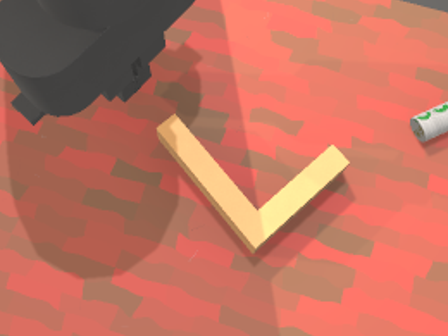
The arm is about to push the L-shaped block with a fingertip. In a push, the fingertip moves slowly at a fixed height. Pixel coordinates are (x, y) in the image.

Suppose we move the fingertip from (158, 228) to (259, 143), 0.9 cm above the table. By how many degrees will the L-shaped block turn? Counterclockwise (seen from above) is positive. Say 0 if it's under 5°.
-37
